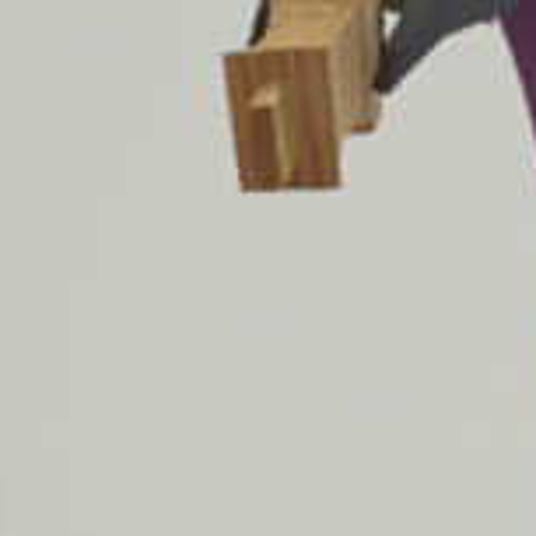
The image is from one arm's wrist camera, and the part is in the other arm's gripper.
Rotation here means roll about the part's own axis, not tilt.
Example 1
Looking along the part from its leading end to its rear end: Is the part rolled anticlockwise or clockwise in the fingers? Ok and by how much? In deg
21° anticlockwise
